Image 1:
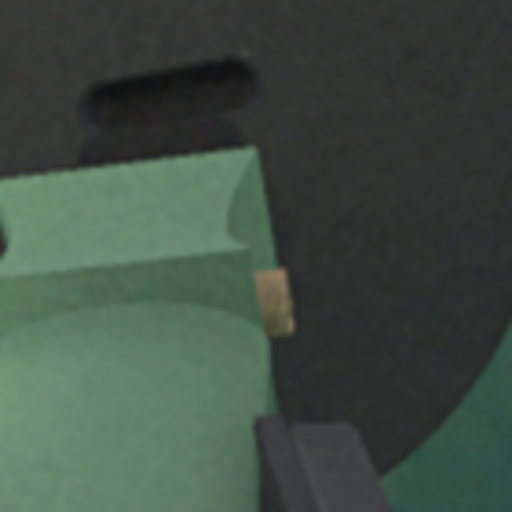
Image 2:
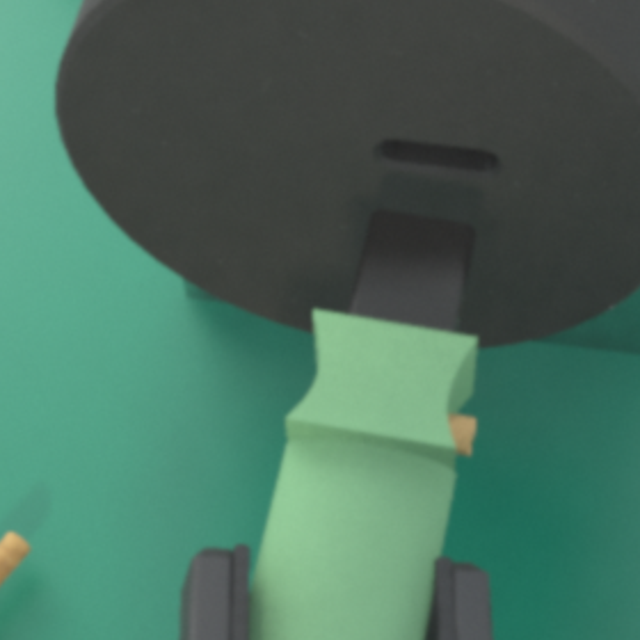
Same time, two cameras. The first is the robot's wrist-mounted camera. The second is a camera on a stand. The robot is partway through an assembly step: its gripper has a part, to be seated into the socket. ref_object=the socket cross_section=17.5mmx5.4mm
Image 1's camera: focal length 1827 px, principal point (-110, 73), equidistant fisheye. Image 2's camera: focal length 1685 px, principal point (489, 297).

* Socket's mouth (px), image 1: (170, 100)
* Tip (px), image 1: (160, 139)
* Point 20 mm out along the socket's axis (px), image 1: (156, 181)
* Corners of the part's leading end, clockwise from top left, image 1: (83, 134), (233, 114), (238, 143), (89, 163)
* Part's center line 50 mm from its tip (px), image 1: (103, 458)
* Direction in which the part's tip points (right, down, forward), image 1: [0.21, -0.41, 0.89]
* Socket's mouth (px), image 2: (437, 159)
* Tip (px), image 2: (424, 222)
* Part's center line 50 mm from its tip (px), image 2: (351, 549)
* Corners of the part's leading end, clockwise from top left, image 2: (374, 207), (474, 224), (473, 236), (374, 219)
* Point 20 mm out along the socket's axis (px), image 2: (414, 270)
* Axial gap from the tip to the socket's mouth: 12.1 mm
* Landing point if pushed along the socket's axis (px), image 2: (437, 156)
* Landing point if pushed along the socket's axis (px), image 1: (168, 92)

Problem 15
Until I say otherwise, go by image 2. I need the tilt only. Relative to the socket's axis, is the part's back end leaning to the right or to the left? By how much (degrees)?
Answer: Left, 0.9 degrees

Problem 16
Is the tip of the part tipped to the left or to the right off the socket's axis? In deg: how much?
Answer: Right, 0.9 degrees

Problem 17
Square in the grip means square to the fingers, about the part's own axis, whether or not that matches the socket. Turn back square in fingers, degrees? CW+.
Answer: +13.6°

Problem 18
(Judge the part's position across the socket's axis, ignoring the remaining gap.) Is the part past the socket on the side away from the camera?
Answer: No

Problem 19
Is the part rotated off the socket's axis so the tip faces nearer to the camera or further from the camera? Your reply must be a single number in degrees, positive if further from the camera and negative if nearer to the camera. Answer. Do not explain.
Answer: -3.9

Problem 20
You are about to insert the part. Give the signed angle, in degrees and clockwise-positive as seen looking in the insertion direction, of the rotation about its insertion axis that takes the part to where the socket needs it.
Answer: -3.0°

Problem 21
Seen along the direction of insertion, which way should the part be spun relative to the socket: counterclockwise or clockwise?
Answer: It should be spun counterclockwise.

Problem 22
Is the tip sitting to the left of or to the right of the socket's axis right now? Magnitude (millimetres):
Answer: Left, 0.1 mm

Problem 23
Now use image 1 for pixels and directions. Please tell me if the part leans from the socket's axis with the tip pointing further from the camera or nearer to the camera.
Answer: Nearer
